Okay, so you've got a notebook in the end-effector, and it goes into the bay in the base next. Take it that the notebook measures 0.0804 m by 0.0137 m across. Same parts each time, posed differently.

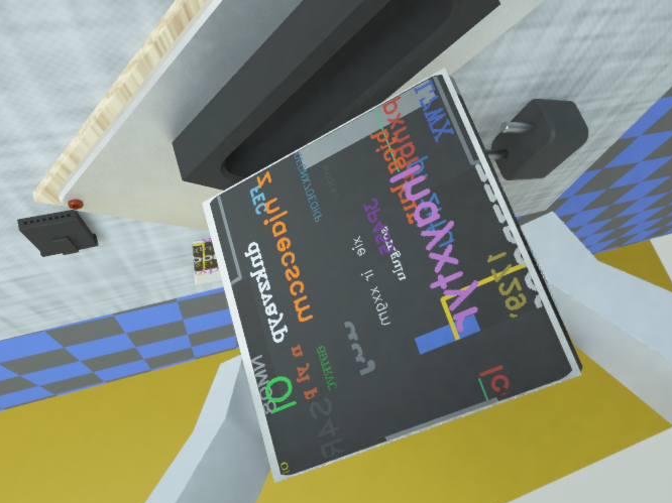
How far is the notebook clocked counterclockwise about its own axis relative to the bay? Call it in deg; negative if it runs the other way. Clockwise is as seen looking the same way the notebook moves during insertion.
-16
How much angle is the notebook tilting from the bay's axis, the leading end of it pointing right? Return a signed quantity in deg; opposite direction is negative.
+1
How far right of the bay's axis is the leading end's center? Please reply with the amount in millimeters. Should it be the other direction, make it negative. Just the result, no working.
-5.6
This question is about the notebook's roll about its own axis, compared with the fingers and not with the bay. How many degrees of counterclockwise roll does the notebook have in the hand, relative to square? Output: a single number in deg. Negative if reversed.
0
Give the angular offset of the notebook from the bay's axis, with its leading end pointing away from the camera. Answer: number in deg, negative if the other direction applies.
+1
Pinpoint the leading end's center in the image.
[325, 148]

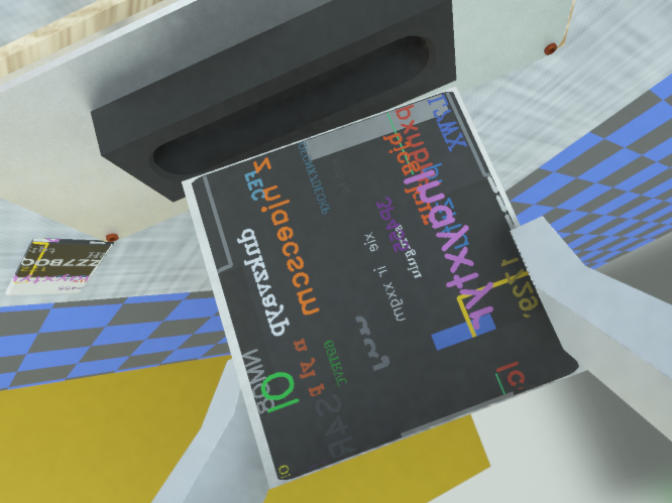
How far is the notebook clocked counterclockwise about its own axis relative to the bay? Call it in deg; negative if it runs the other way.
-8
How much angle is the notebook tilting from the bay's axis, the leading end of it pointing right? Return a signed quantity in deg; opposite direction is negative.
0
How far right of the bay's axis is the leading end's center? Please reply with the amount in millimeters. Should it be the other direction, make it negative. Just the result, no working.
+6.0
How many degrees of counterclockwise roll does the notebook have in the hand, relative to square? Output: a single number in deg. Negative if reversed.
-18
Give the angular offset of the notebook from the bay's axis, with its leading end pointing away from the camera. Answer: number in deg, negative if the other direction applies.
0
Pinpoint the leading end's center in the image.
[325, 144]

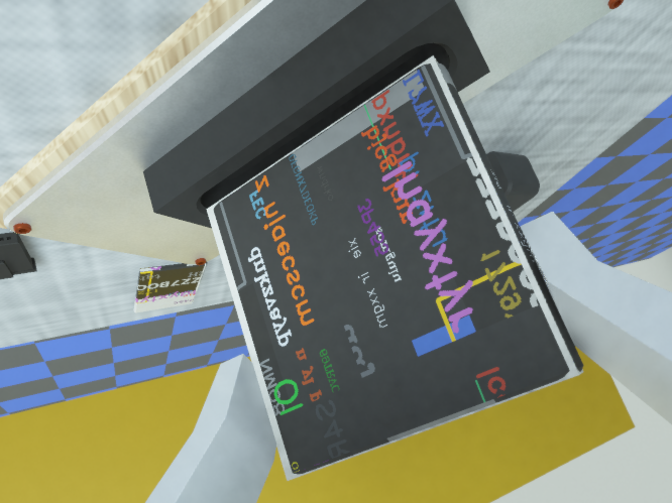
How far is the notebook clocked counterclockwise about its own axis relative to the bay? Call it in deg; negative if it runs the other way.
0
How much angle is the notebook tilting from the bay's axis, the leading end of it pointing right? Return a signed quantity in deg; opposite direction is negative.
0
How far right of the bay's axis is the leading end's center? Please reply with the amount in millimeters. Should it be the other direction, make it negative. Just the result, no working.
+0.4
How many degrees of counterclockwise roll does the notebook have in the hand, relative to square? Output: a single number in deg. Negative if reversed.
+7
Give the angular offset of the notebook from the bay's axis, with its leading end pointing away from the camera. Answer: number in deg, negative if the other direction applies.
0
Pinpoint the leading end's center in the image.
[320, 147]

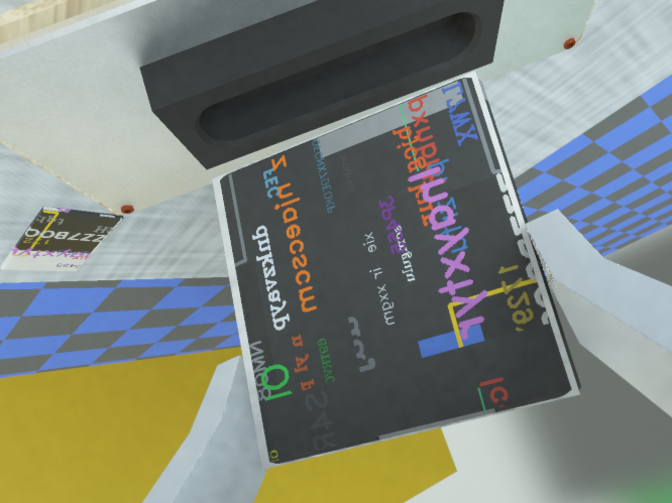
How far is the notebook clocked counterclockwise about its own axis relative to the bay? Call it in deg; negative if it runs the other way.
+13
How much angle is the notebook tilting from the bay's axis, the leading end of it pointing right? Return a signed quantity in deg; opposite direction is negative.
+6
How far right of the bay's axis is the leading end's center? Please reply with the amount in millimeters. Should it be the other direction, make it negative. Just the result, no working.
-4.6
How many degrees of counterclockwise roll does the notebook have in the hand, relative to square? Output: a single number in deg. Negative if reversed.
-3
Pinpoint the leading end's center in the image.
[344, 137]

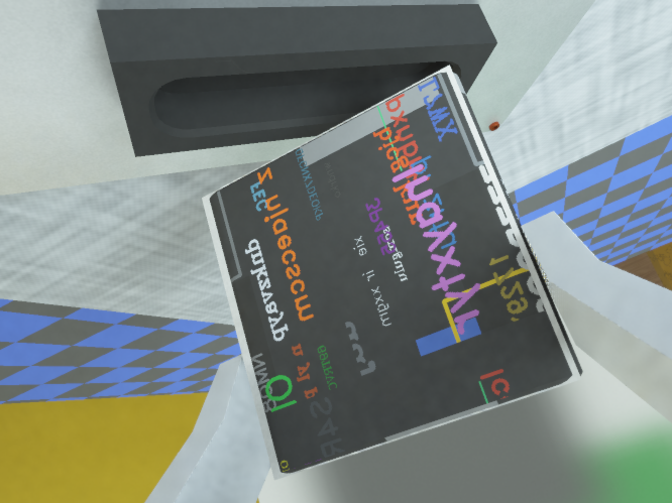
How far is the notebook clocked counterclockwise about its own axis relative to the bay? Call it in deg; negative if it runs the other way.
+38
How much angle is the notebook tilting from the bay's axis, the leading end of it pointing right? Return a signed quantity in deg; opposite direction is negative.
+1
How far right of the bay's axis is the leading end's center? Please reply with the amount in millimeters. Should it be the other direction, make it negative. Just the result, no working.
-3.0
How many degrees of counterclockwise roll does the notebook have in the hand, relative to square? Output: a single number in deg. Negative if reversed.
0
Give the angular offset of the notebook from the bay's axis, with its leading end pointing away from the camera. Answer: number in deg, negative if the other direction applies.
0
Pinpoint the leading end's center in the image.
[327, 144]

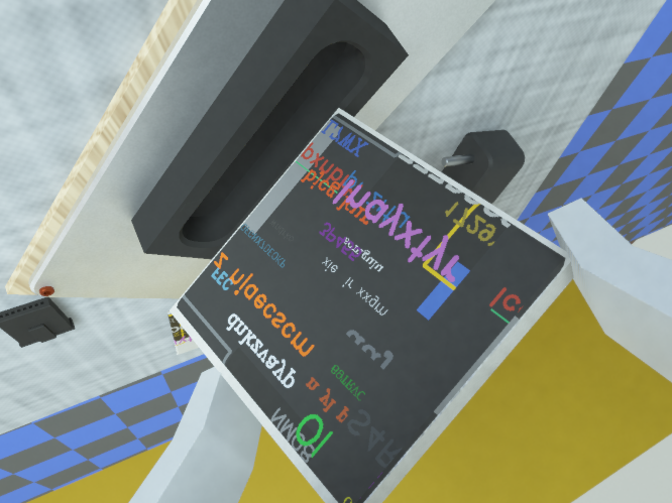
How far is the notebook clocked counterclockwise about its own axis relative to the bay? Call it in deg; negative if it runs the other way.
-20
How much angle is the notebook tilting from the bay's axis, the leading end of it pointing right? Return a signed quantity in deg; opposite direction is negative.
-16
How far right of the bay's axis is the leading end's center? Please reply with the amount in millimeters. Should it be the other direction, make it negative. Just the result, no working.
-9.0
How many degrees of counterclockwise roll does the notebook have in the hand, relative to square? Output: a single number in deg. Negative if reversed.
-2
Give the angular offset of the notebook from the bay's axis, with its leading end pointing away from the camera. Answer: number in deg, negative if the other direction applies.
+12
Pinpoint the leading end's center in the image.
[265, 216]

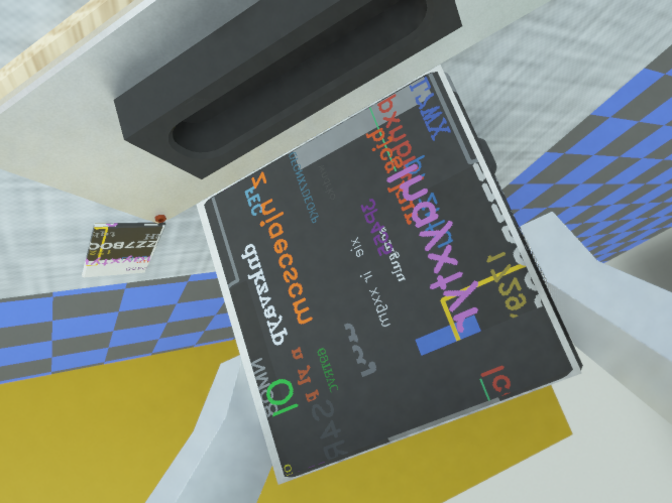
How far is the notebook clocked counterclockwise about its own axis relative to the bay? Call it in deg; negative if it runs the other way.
0
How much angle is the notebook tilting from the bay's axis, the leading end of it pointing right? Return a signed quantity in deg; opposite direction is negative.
0
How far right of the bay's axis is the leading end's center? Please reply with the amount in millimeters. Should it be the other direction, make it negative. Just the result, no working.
0.0
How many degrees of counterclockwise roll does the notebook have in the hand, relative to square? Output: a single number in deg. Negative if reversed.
0
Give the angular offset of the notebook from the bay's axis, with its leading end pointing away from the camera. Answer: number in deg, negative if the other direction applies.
0
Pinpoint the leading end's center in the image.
[320, 147]
